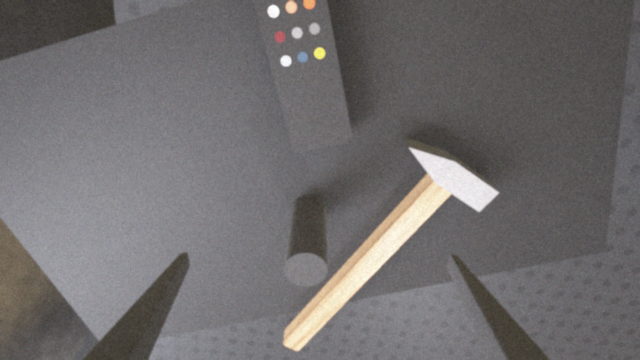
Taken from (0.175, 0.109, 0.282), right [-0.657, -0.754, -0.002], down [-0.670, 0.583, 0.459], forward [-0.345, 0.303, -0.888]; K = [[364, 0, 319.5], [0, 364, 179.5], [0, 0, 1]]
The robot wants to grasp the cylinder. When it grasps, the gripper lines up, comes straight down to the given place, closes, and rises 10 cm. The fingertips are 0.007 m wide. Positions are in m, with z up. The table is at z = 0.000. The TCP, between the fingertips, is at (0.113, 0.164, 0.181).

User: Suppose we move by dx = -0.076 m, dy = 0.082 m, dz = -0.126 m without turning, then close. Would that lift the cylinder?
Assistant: No.

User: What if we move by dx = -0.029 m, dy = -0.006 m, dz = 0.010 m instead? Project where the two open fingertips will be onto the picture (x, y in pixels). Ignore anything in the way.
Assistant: (254, 317) and (516, 319)

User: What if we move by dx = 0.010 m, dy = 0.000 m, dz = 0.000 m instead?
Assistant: (164, 240) and (431, 242)

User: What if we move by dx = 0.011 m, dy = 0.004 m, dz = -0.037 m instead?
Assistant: (191, 192) and (400, 194)
